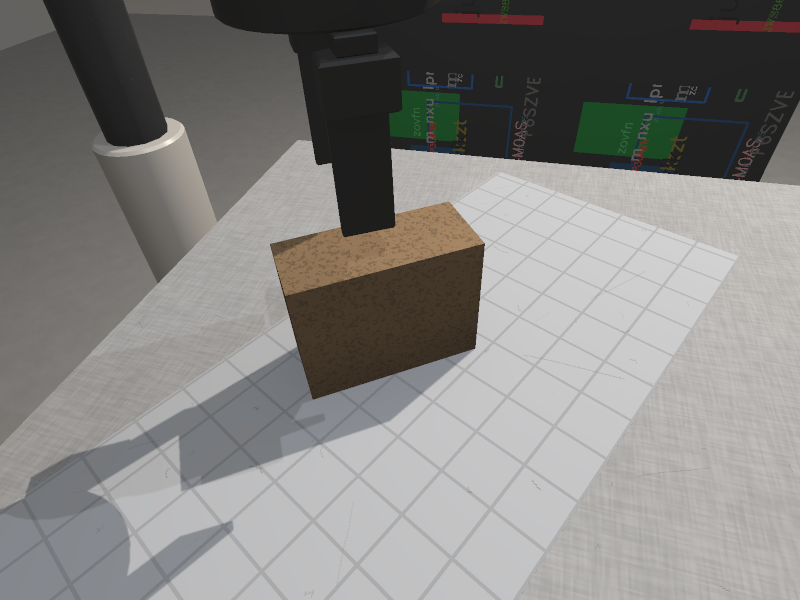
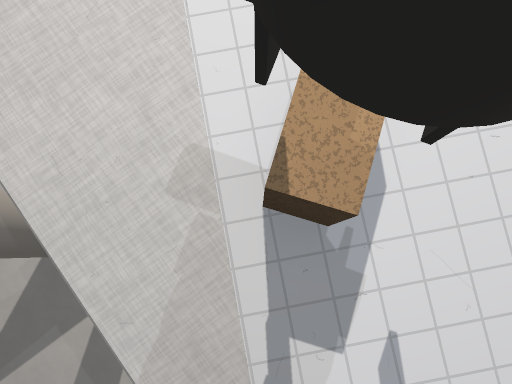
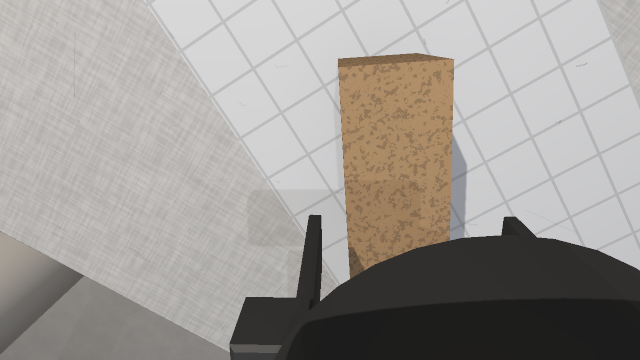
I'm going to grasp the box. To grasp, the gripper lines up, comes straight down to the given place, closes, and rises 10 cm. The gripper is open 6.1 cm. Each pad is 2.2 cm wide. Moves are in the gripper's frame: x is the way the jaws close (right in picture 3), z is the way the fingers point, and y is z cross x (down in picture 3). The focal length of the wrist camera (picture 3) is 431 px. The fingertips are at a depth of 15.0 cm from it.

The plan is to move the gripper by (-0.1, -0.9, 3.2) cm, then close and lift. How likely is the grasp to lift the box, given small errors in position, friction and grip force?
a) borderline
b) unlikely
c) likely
a
